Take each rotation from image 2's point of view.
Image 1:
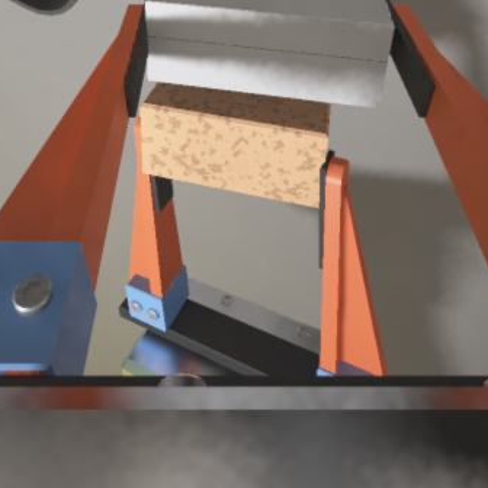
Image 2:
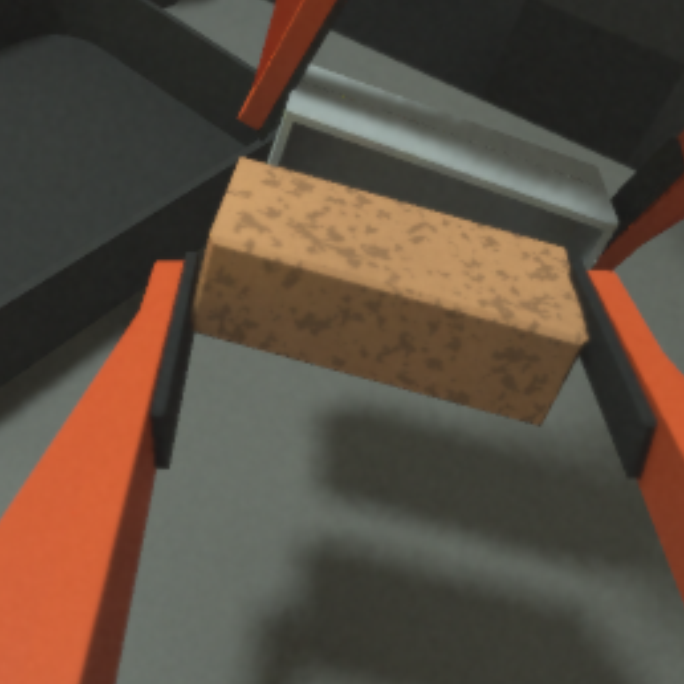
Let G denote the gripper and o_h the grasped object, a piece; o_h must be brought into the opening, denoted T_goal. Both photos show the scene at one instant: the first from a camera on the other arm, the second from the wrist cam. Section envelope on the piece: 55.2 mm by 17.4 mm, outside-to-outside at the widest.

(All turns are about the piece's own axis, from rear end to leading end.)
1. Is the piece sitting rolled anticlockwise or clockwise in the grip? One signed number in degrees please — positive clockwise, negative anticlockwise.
13
